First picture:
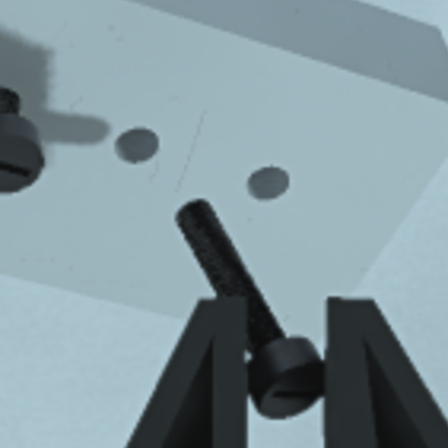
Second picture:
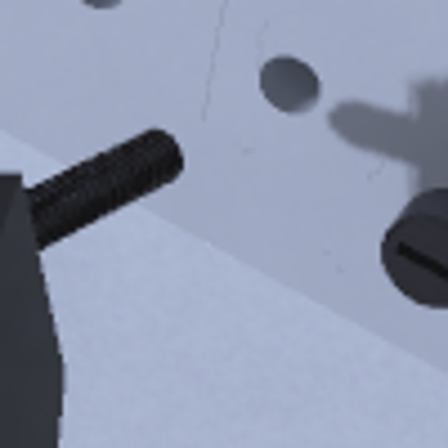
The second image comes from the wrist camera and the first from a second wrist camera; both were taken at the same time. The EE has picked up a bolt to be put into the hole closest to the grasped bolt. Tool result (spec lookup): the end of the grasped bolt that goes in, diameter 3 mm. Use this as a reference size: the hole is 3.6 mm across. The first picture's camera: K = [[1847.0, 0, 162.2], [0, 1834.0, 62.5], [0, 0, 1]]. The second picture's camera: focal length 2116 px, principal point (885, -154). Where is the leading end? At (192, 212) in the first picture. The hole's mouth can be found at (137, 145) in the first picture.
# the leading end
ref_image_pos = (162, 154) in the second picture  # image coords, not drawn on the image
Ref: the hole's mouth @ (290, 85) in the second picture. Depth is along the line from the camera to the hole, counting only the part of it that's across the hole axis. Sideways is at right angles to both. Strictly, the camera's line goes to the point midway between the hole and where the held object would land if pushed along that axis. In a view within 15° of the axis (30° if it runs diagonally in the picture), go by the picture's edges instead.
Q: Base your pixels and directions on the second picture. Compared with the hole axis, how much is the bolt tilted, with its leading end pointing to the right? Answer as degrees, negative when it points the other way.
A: +15

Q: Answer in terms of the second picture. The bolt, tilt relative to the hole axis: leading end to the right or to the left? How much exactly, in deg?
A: Right, 15°

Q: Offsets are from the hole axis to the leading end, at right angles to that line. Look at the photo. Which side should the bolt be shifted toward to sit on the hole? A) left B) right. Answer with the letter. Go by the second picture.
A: B

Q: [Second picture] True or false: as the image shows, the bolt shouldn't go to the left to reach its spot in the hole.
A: True
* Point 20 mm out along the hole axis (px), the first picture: (176, 323)
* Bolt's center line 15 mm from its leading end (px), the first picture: (276, 360)
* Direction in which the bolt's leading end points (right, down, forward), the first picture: [-0.37, -0.64, 0.67]
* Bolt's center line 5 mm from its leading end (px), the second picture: (90, 191)
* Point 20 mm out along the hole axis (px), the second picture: (99, 291)
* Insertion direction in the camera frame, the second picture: [0.18, -0.36, 0.91]
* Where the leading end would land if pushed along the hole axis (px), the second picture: (237, 78)
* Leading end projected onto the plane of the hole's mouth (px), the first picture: (175, 143)
